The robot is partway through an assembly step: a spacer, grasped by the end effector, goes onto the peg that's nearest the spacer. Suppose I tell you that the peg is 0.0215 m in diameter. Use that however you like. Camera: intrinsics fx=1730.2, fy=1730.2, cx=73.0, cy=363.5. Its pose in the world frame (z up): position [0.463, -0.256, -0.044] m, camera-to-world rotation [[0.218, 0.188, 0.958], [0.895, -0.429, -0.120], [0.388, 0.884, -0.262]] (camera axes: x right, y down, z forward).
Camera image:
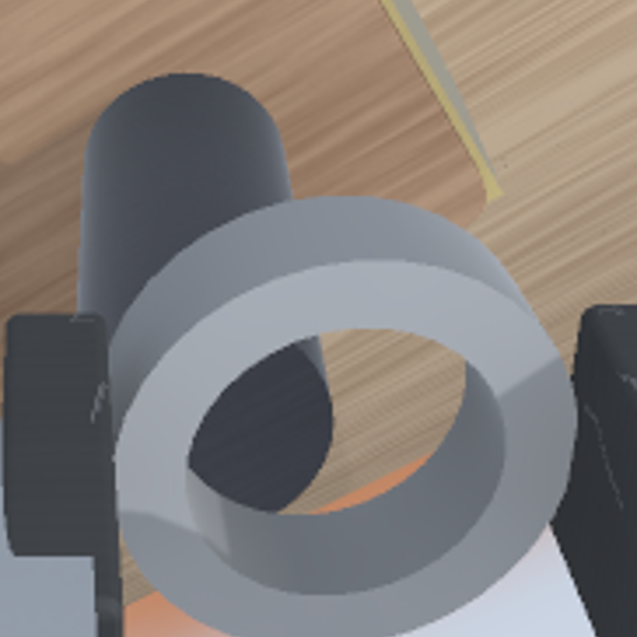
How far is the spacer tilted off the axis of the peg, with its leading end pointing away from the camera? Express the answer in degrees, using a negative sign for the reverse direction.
-1
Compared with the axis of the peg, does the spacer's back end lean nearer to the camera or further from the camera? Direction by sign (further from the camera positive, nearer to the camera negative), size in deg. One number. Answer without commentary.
+1
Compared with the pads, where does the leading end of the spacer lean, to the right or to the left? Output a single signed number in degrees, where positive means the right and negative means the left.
-4
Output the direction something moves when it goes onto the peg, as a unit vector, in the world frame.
[0.73, 0.14, -0.67]
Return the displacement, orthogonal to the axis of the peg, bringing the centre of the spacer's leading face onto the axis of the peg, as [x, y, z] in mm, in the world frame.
[3.1, -10.5, 1.2]
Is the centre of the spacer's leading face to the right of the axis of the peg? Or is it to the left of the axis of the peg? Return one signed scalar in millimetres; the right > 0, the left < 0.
+9.3
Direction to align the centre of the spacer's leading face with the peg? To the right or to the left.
Left
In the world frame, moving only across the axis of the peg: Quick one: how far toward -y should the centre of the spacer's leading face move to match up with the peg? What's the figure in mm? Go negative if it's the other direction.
+10.5
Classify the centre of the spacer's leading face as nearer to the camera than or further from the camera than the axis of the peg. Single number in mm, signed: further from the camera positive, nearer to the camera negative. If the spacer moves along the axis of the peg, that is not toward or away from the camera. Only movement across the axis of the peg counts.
-5.9
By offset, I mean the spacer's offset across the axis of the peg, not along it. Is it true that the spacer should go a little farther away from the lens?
Yes
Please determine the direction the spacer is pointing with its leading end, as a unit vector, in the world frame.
[0.70, 0.04, -0.72]
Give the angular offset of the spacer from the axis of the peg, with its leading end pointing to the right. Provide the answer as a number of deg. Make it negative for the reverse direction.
-6
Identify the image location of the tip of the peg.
(201, 428)
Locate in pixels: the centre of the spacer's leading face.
(316, 392)
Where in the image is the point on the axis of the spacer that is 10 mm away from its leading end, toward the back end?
(345, 466)
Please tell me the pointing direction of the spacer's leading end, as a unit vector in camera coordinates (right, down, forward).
[-0.09, -0.52, 0.85]
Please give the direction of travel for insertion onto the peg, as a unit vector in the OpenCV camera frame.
[0.03, -0.52, 0.85]
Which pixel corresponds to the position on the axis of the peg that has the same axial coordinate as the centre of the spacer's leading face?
(204, 468)
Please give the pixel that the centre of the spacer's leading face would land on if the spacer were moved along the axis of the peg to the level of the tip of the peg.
(309, 353)
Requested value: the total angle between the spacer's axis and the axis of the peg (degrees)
6
